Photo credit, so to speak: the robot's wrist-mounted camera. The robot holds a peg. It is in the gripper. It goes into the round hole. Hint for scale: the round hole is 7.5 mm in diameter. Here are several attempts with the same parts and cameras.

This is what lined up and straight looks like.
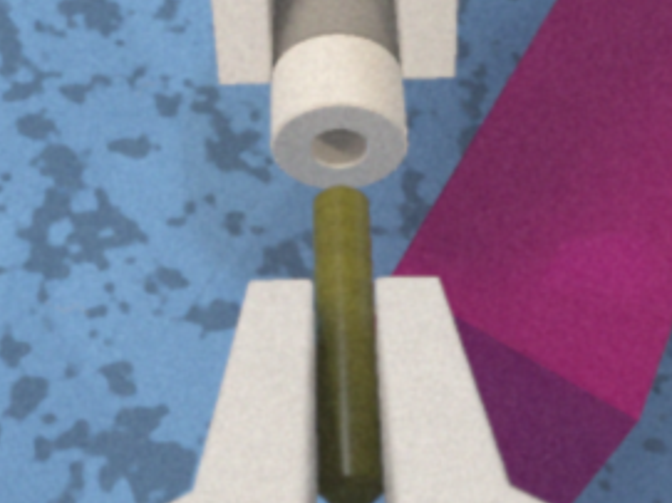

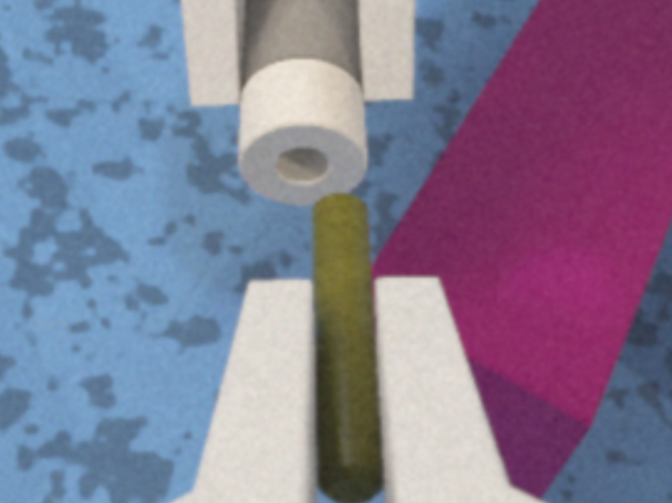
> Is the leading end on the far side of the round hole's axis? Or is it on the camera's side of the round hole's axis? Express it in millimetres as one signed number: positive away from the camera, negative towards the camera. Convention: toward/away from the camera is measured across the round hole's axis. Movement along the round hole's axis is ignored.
-7.0
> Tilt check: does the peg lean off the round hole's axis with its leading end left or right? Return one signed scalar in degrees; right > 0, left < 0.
0
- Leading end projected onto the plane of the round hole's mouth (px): [337, 132]
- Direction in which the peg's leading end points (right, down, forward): [0.01, -0.63, 0.78]

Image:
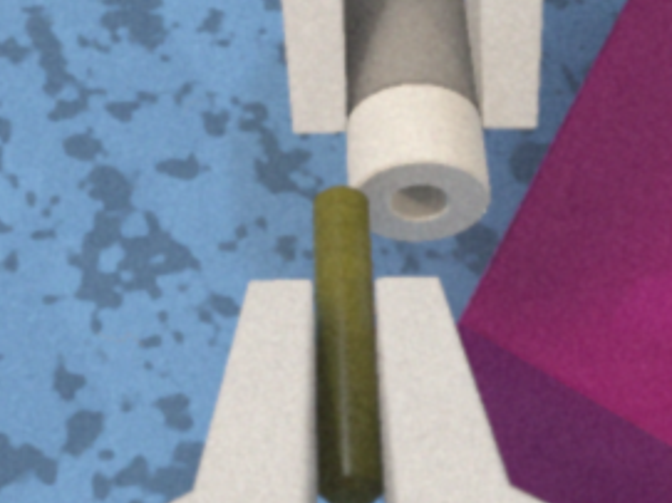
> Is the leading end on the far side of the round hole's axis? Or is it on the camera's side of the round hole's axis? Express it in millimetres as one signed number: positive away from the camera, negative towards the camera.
-2.4
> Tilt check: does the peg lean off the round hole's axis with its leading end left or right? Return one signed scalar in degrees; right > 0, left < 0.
0
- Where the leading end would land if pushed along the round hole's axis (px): [340, 195]
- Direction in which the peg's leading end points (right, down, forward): [0.01, -0.69, 0.73]

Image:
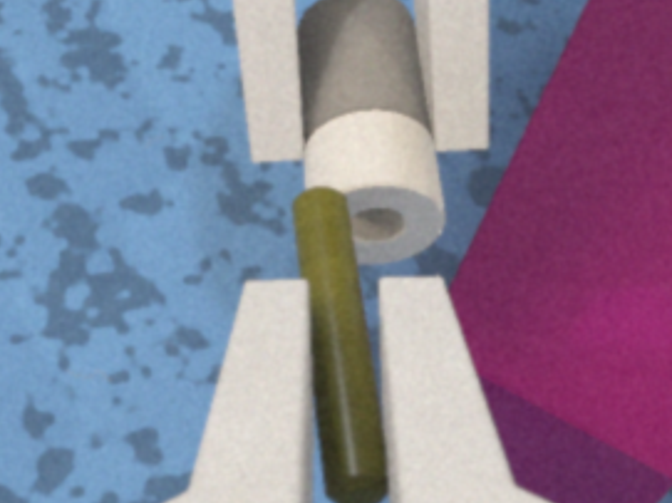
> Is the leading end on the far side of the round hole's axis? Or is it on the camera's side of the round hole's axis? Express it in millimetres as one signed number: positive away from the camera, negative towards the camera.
-7.6
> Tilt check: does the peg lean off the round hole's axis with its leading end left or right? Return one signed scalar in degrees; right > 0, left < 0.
-3
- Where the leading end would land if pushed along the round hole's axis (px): [318, 196]
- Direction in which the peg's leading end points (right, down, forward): [-0.09, -0.69, 0.72]

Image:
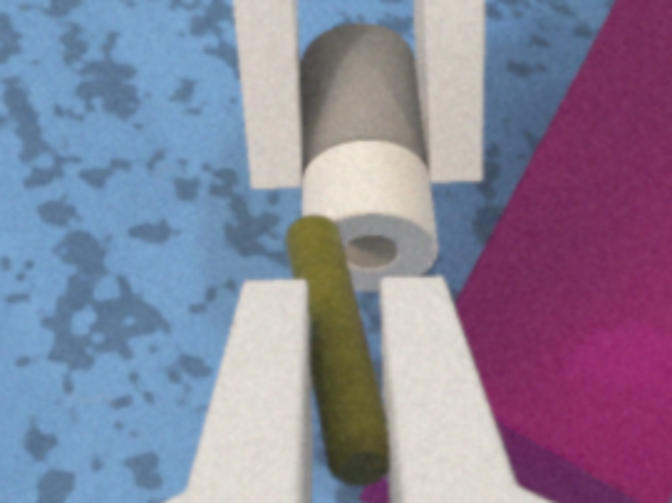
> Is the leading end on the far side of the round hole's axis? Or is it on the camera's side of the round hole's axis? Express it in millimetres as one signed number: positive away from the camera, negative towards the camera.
-6.9
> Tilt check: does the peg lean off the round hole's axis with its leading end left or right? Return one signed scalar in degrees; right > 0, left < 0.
-7
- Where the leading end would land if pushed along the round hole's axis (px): [311, 224]
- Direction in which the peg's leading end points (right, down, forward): [-0.11, -0.45, 0.89]
